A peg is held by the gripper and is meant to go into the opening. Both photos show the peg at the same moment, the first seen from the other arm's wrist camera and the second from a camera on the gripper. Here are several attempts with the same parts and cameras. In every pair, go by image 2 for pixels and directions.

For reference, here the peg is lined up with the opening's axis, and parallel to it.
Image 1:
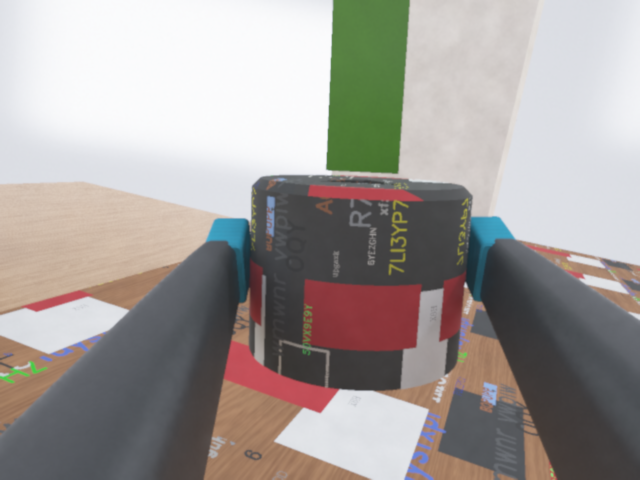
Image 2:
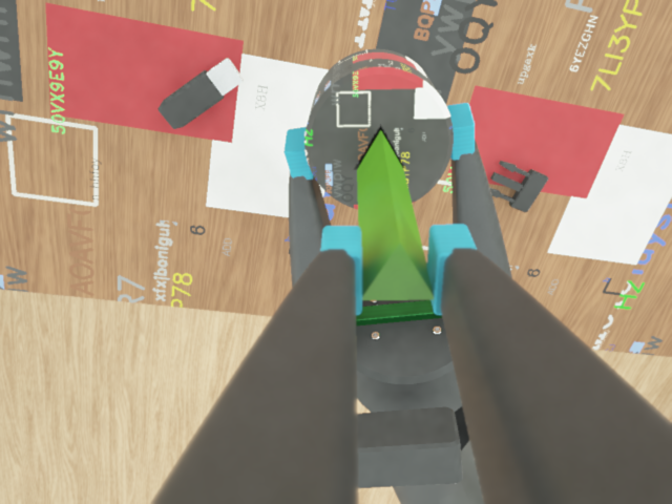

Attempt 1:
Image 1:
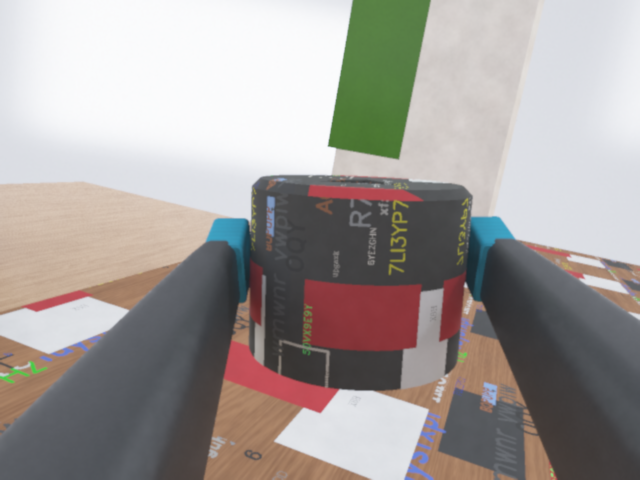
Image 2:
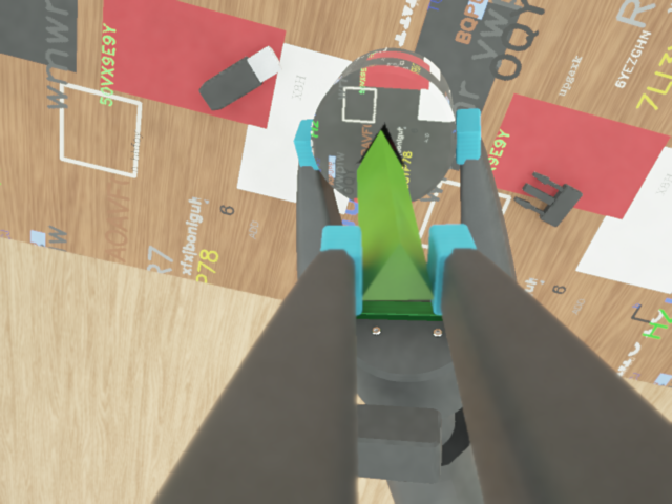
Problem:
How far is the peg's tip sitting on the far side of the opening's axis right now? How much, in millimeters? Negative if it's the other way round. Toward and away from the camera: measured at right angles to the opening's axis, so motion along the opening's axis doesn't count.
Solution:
-0.3
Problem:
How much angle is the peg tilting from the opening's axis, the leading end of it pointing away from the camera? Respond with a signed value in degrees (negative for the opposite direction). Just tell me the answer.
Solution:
2
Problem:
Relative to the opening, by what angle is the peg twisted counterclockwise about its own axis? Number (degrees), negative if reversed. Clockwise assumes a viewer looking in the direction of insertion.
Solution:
3
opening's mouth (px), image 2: (382, 151)

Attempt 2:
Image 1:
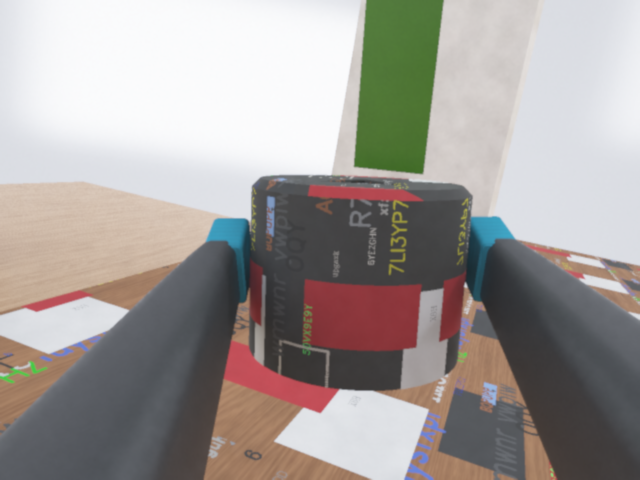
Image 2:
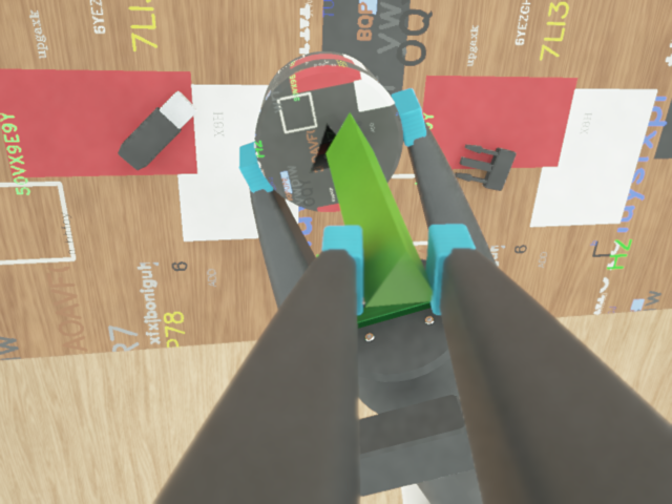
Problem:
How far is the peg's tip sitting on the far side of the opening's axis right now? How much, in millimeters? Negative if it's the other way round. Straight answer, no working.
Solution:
-4.6
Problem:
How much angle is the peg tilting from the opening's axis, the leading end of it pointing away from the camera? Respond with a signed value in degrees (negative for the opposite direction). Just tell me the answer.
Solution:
-8
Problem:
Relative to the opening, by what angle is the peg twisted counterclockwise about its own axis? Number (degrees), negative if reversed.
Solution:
-9
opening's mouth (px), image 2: (332, 153)

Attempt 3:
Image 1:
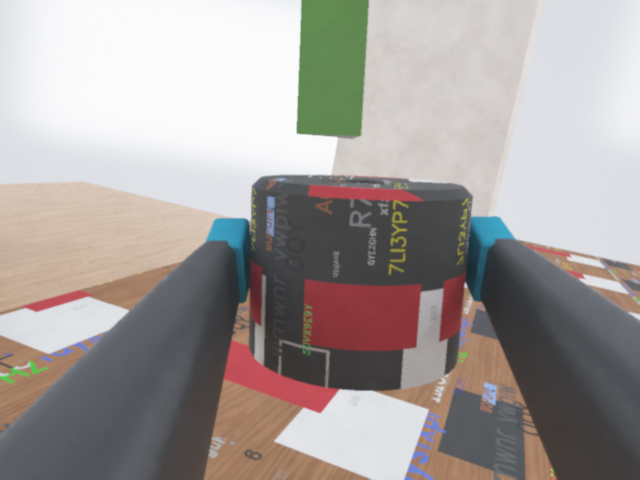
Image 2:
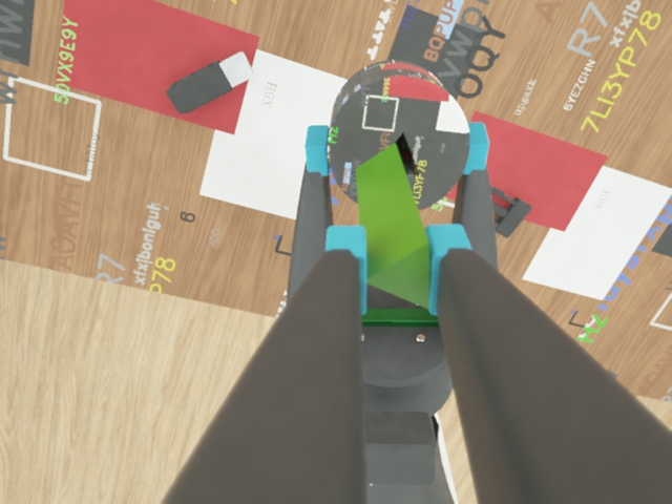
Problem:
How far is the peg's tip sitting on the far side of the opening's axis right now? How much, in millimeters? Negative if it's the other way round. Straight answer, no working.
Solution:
-2.7
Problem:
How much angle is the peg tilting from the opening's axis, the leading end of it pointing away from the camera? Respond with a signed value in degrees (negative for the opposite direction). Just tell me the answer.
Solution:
1
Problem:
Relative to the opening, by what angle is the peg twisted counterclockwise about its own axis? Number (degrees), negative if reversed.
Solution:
-19
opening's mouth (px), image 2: (398, 160)

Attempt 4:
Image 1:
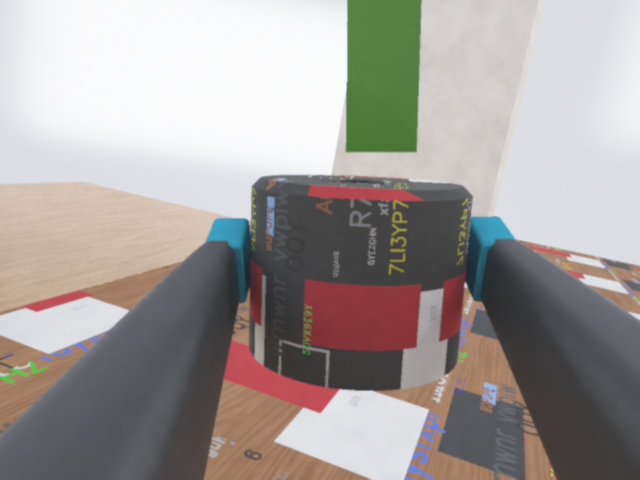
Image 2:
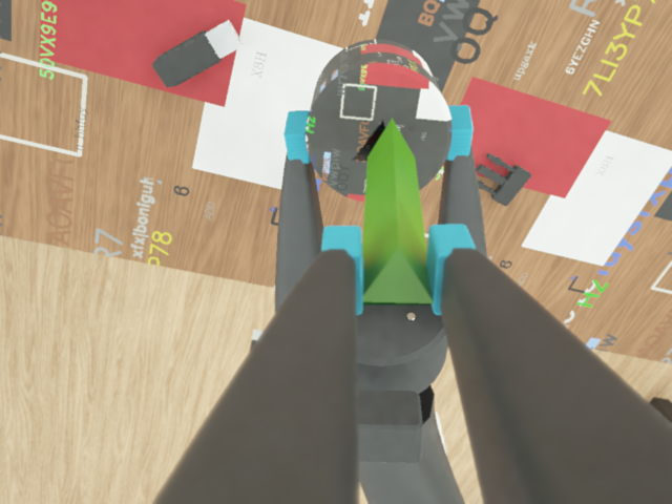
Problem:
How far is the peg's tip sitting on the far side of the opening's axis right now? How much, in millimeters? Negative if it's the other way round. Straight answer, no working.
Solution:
-3.9
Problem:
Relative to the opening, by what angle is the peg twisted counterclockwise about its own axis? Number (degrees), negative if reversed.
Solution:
6
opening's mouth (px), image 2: (378, 149)
